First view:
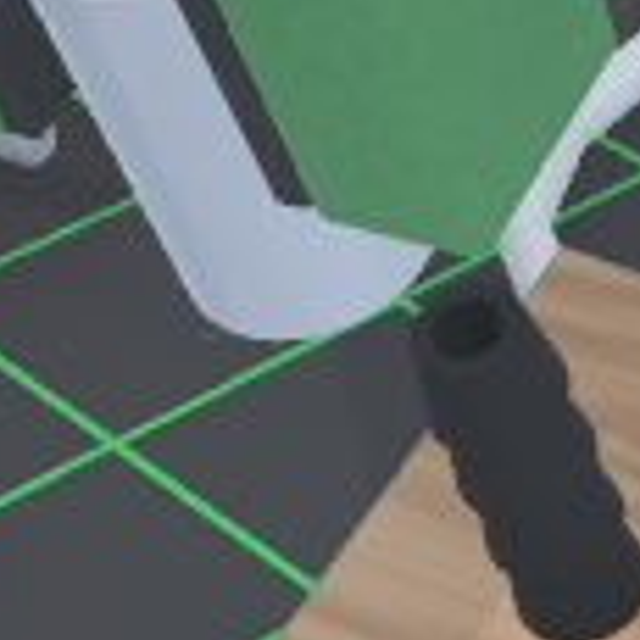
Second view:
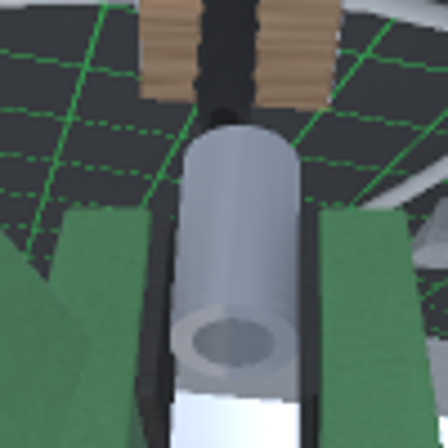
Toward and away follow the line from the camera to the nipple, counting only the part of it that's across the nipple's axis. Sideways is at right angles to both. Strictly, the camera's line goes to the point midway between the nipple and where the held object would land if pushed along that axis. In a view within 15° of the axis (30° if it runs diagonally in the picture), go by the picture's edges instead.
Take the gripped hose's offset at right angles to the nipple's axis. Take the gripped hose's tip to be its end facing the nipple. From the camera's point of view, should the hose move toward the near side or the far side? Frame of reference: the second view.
Toward the far side.

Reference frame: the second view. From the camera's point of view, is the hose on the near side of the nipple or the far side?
The near side.

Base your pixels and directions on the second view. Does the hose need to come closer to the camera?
No.

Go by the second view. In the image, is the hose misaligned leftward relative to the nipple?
No
